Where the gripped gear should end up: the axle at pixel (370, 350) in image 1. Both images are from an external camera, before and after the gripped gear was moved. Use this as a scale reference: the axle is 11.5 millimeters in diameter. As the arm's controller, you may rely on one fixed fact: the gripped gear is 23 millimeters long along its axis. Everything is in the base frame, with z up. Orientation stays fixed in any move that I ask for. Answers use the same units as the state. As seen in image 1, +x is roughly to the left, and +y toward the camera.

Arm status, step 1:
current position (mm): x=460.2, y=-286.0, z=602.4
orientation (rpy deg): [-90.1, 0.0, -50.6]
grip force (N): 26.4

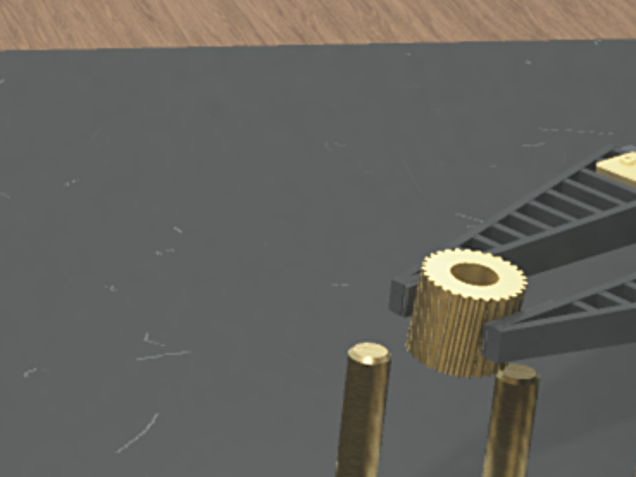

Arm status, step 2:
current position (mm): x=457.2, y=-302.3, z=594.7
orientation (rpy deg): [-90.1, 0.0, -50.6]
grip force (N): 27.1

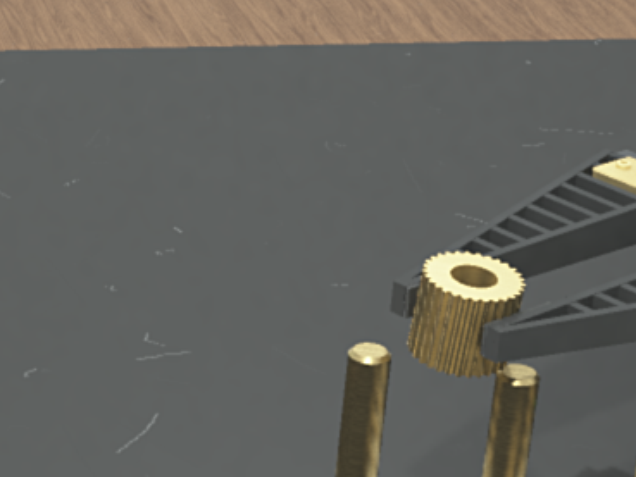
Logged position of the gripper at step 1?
x=460.2, y=-286.0, z=602.4
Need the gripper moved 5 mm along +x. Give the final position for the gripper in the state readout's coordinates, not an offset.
x=462.2, y=-302.3, z=594.7
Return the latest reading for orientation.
[-90.1, 0.0, -50.6]
